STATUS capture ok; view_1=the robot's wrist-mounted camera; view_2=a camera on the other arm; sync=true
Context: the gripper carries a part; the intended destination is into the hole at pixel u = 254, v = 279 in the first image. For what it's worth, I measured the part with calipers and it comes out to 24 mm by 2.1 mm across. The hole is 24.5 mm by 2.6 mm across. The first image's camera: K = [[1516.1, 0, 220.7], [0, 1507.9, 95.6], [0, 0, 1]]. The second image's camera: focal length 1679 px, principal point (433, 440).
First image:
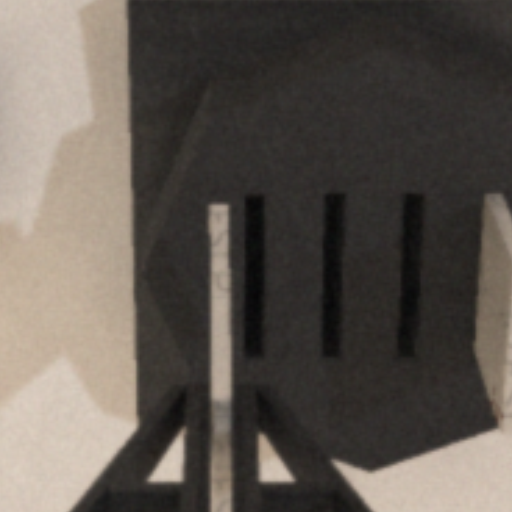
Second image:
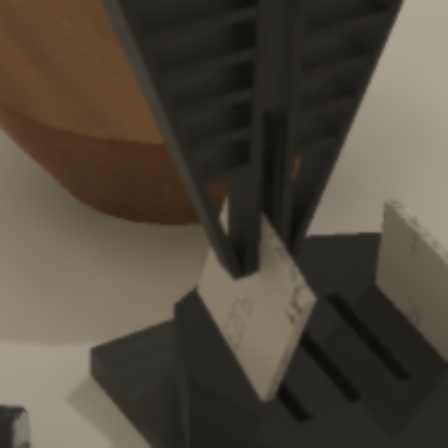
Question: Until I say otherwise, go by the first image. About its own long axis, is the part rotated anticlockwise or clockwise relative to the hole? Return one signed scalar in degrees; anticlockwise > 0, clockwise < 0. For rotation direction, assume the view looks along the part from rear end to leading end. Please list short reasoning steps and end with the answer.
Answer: Across its leading end, its midline runs from (210, 272) to (227, 272)
Matched to the hole, that would run from (210, 272) to (227, 272)
So it's rolled about 0°
Final answer: 0
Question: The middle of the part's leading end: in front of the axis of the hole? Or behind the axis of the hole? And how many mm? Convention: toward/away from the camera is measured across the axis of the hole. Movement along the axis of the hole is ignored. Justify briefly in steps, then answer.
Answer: The first image: leading end at (219, 272), hole at (254, 279)
The second image: leading end at (234, 344), hole at (268, 374)
Let g be the gap along the axis, d the offset away from the first image's camera, and s the offset to the right in the first image
s ≈ -4.6 mm
In the first image it looks -1.1 mm out along the axis: 0.46 g + 0.89 d + 0.02 s = -1.1
In the second image it looks 4.8 mm out along the axis: 0.71 g - 0.58 d + 0.4 s = 4.8
Solving: g = 5.9 mm, d = -4.2 mm
Final answer: in front, 4.2 mm
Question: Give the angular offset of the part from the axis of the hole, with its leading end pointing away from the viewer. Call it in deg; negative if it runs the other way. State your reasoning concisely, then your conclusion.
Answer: If it were straight, the part would be seen about 27° from end-on
It's seen about 44° from end-on
Its rear end leans 44 - 27 = 17° away from the viewer, so its leading end points toward the viewer
Final answer: -17
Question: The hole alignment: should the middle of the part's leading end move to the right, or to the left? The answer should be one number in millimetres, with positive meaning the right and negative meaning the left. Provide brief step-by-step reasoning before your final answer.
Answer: Leading end at (219, 272), hole at (254, 279)
Gap along the axis ≈ 6.0 mm
Pushed straight in, it lands at (219, 252)
Its miss has a component of 34.4 px to the left
Scale that way ≈ 7.49 px/mm
Offset = 34.4 / 7.49 = 4.6 mm
Final answer: 4.6
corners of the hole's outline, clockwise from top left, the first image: (244, 195), (264, 195), (263, 359), (243, 359)
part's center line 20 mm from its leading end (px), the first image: (220, 389)
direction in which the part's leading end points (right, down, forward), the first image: [-0.01, -0.61, 0.79]
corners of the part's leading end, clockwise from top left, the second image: (196, 290), (207, 287), (273, 398), (262, 402)
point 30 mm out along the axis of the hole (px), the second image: (277, 243)
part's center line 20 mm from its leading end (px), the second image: (257, 281)
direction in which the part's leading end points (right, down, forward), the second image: [-0.29, 0.46, 0.84]
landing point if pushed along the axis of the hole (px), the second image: (233, 369)
